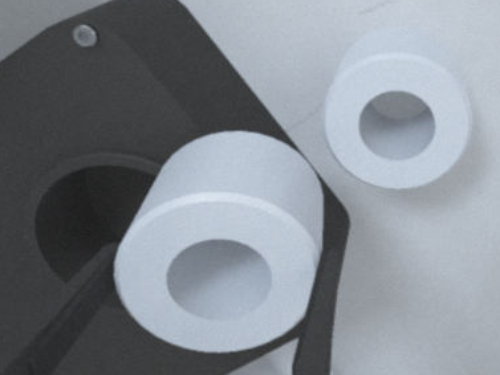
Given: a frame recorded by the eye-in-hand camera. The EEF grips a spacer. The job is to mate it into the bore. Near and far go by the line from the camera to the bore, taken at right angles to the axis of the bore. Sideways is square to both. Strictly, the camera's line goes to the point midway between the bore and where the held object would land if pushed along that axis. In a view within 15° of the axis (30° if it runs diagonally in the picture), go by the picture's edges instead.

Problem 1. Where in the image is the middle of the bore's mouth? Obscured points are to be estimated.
(124, 241)
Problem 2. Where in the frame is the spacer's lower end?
(240, 204)
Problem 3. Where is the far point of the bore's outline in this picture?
(88, 298)
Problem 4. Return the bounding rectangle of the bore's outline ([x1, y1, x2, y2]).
[35, 165, 212, 310]
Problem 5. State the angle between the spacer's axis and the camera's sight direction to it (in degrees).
34 degrees
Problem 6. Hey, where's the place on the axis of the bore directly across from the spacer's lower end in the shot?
(116, 251)
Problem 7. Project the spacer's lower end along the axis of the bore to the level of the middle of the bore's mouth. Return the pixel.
(245, 195)
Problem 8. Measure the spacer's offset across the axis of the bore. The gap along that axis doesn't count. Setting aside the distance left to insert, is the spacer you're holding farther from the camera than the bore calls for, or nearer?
Nearer
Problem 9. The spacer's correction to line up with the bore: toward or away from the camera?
Away
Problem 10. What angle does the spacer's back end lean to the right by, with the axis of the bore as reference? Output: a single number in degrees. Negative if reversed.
+7
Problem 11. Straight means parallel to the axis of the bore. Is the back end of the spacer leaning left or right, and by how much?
Right, 7°
